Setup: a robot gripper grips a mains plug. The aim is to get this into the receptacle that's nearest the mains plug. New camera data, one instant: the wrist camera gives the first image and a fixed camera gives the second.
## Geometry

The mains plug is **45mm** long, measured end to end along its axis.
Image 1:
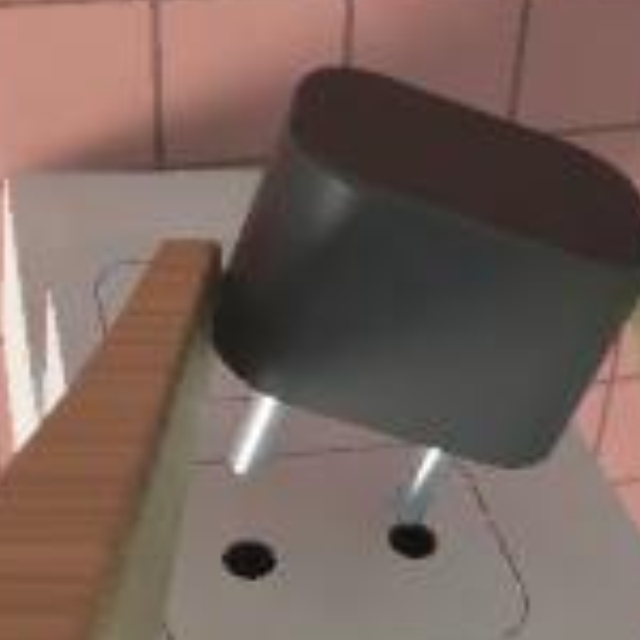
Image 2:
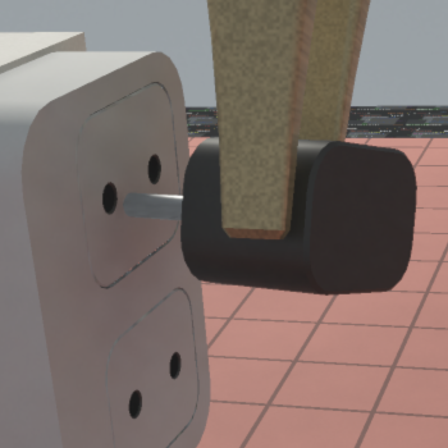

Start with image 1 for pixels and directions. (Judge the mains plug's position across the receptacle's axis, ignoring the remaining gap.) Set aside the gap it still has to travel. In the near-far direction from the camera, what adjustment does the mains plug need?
Move it nearer the camera.

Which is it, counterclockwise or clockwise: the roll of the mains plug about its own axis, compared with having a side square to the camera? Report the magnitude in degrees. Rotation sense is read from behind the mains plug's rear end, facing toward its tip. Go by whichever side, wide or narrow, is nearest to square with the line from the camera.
14 degrees counterclockwise

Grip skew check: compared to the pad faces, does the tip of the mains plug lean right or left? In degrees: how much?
22 degrees left

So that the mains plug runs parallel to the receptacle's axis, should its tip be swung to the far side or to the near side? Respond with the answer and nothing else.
Far side

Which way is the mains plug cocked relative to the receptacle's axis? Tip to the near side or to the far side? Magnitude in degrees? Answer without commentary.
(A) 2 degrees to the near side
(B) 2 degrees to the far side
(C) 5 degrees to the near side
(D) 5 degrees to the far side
A

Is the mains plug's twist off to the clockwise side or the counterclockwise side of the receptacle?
clockwise

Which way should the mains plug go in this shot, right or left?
It should go right.

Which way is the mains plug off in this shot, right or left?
It's off to the left.

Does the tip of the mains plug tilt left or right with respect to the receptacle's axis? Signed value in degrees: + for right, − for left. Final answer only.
-12

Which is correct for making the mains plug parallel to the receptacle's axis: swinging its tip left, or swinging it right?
Right
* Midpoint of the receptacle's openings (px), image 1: (332,549)
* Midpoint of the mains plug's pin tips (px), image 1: (326,488)
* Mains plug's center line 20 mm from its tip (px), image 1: (390,353)
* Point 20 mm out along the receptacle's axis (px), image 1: (358,411)
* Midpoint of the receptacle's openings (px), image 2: (132,183)
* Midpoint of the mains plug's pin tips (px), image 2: (160,206)
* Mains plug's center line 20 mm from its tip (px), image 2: (247,212)
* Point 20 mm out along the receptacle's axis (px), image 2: (229,187)
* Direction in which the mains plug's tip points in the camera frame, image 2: [-0.82, -0.17, 0.55]
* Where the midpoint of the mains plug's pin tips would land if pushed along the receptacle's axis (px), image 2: (136,204)
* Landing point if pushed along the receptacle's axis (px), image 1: (320,522)

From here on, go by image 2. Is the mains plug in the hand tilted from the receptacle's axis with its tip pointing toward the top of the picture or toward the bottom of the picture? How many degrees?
1 degree up
